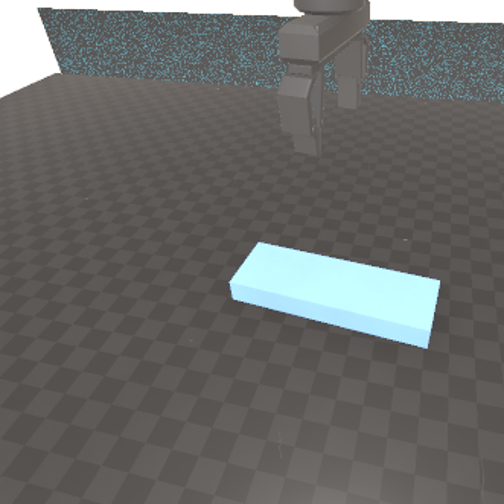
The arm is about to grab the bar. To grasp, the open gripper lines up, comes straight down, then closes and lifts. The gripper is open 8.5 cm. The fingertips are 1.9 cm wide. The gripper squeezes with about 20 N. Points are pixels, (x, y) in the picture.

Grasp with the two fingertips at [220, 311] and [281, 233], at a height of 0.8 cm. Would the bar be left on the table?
No
